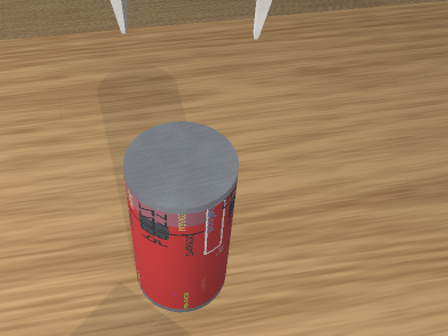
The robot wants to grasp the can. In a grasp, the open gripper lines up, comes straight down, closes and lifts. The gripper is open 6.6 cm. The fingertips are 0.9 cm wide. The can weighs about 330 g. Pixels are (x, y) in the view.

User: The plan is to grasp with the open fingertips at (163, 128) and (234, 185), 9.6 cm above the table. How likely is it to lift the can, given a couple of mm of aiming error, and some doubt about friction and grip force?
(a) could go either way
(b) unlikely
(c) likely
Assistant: b
